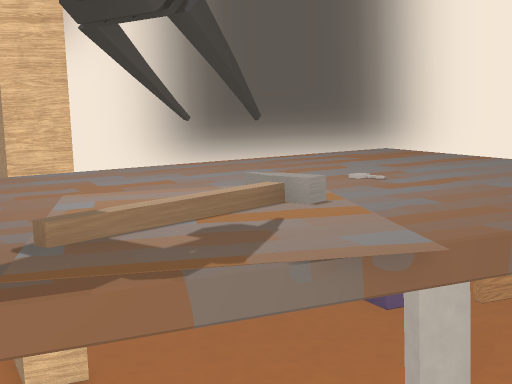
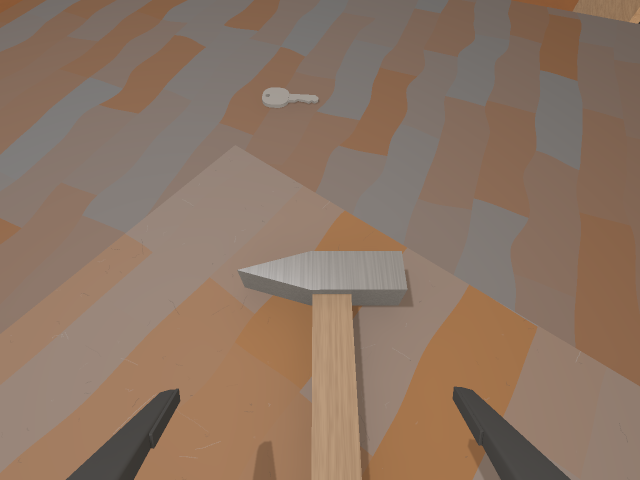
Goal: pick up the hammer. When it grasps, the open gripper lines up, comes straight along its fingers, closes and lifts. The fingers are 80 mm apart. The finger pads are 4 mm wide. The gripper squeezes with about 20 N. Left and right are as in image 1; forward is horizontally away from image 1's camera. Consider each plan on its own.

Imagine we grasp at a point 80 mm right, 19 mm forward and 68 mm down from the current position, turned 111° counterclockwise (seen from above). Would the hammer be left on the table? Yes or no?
Yes

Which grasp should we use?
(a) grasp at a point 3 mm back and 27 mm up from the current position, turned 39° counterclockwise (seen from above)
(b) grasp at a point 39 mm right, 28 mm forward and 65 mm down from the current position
(b)

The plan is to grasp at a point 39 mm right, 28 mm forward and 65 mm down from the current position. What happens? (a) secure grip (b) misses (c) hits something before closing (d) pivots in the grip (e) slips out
a
